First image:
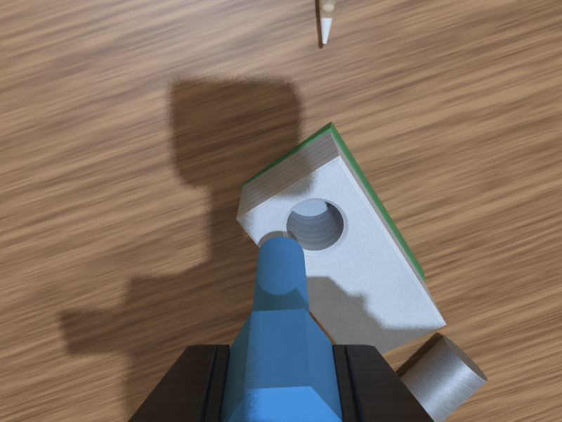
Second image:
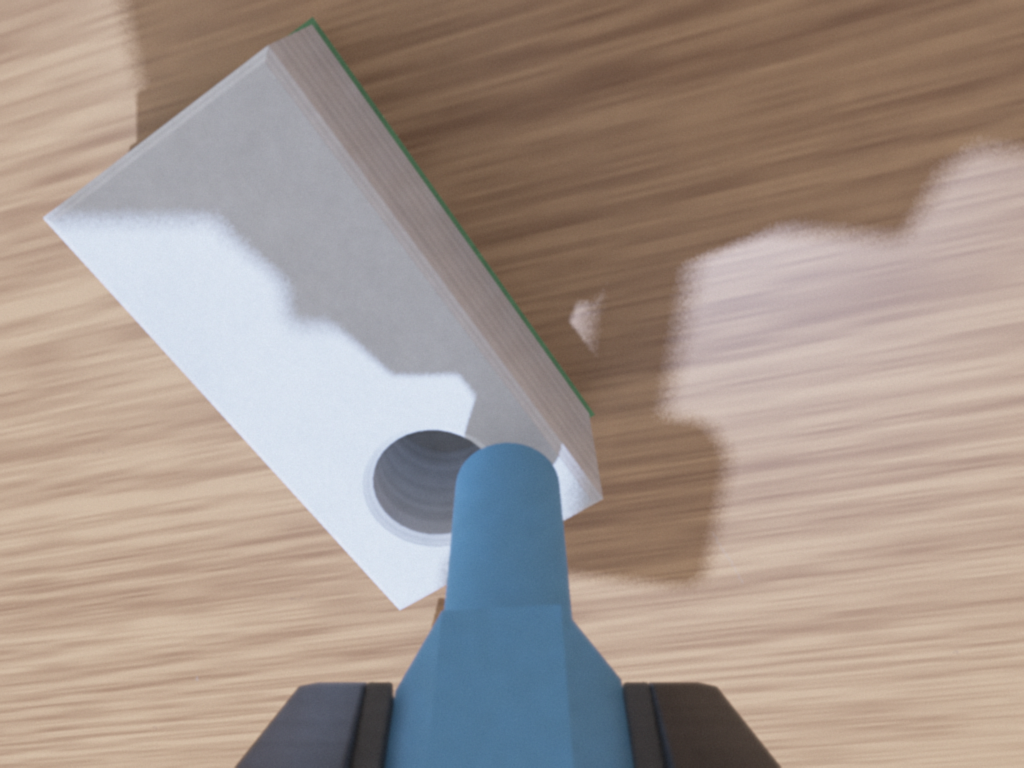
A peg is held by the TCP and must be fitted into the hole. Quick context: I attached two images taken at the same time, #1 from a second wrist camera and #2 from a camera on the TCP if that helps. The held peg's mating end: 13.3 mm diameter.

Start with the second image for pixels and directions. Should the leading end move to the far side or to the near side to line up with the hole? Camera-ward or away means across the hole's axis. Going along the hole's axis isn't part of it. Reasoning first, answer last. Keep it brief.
The second image: leading end at [507, 483], hole at [433, 488]
The first image: leading end at [280, 254], hole at [315, 228]
Let g be the gap along the axis, d the offset away from the second image's camera, and s the offset to the right in the second image
s ≈ 9.8 mm
In the second image it looks -1.8 mm out along the axis: 0.54 g + 0.84 d - 0.06 s = -1.8
In the first image it looks 6.0 mm out along the axis: 0.48 g - 0.85 d - 0.22 s = 6.0
Solving: g = 6.8 mm, d = -5.8 mm
Final answer: Far side
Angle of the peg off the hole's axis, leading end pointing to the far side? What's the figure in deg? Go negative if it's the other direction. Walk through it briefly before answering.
If it were straight, the peg would be seen about 32° from end-on
It's seen about 32° from end-on
Its tail end leans 32 - 32 = 0°
Final answer: 0
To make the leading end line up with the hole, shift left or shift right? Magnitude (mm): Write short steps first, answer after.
Leading end at [507, 483], hole at [433, 488]
Gap along the axis ≈ 6.7 mm
Pushed straight in, it lands at [507, 456]
Its miss has a component of 71.6 px right
Scale that way ≈ 7.31 px/mm
Offset = 71.6 / 7.31 = 9.8 mm
Final answer: Left, 9.8 mm
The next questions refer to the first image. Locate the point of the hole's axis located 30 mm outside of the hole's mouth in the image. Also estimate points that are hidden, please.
[324, 289]
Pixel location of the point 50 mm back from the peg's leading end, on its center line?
[280, 403]
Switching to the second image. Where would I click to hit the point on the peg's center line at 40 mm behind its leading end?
[507, 720]
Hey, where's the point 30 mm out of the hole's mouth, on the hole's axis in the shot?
[414, 637]
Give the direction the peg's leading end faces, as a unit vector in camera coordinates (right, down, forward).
[0.00, -0.44, 0.90]
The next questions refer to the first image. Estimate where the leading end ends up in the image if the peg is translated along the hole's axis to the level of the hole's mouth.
[280, 242]
